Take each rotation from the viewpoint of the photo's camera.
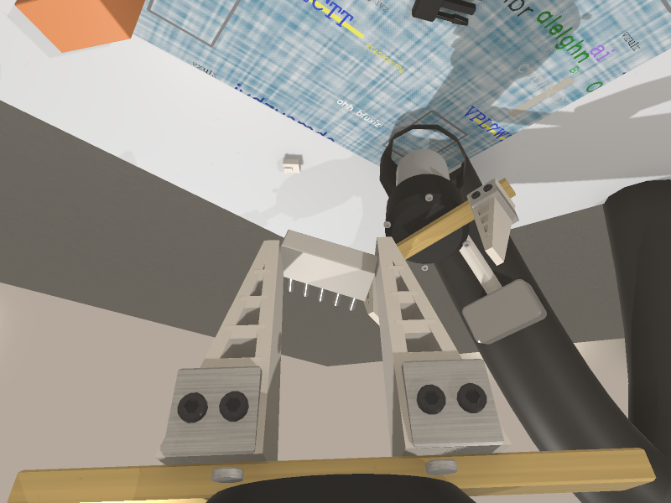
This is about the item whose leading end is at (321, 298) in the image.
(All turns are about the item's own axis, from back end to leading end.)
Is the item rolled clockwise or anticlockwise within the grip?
Clockwise
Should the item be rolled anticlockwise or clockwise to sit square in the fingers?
Anticlockwise
